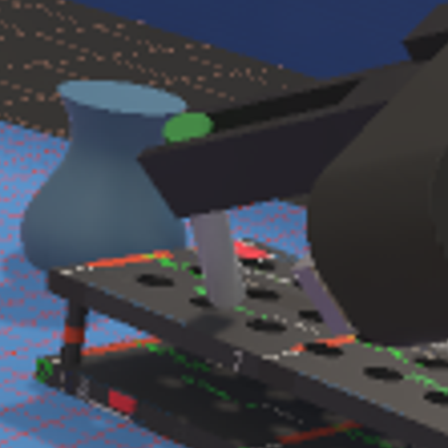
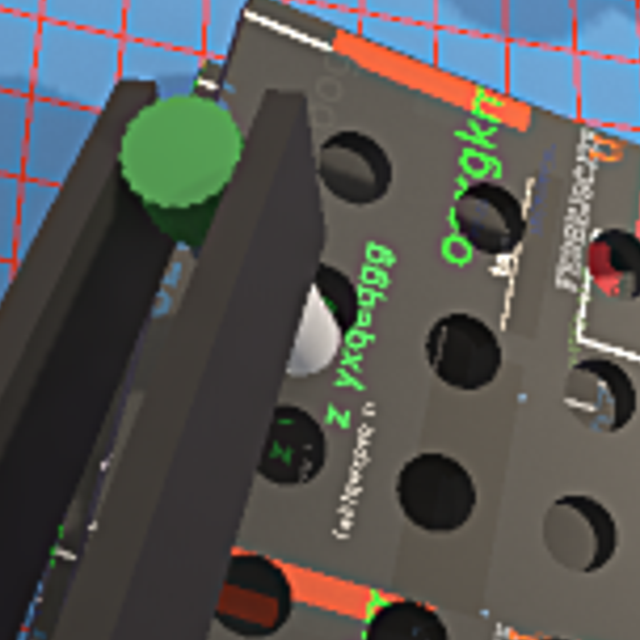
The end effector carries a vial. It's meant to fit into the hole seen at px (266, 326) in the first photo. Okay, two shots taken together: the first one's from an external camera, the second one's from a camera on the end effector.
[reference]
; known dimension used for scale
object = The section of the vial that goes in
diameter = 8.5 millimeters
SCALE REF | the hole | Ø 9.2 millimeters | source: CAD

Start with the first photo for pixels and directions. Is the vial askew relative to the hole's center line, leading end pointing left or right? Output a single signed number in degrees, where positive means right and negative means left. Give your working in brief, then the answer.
Leading end at [227, 298]
30 mm back along its center line: [203, 196]
If it were straight, that would be at [245, 171]
The difference has a component of 37.3 px left
At about 4.54 px/mm, that's 37.3 / 4.54 = 8.2 mm
Its tail end leans asin(8.2 / 30) = 16° that way, so its leading end points right
Final answer: 16

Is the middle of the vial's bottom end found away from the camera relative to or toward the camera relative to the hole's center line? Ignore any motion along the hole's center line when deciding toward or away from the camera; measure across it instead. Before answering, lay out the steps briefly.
The first photo: leading end at [227, 298], hole at [266, 326]
The second photo: leading end at [302, 341], hole at [286, 444]
Let g be the gap along the axis, d the offset away from the first photo's camera, and s the offset to the right in the first photo
s ≈ -9.5 mm
In the first photo it looks 5.0 mm out along the axis: 0.96 g + 0.29 d = 5.0
In the second photo it looks 8.1 mm out along the axis: 0.35 g + 0.92 d - 0.15 s = 8.1
Solving: g = 3.4 mm, d = 6.0 mm
Final answer: Away

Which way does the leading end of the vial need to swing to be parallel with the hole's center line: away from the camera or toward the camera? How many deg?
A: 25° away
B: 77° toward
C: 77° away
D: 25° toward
D

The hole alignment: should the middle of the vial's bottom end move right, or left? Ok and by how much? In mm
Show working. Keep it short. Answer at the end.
Leading end at [227, 298], hole at [266, 326]
Gap along the axis ≈ 3.5 mm
Pushed straight in, it lands at [225, 312]
Its miss has a component of 42.3 px left
Scale that way ≈ 4.44 px/mm
Offset = 42.3 / 4.44 = 9.5 mm
Final answer: 9.5 mm right
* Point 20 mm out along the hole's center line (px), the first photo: [278, 241]
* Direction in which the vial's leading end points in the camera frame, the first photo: [0.09, 0.75, 0.66]
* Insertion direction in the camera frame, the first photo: [-0.17, 0.95, 0.27]
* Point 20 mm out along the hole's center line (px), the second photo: [344, 407]
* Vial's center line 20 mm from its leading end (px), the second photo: [259, 276]
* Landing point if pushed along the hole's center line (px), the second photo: [292, 348]
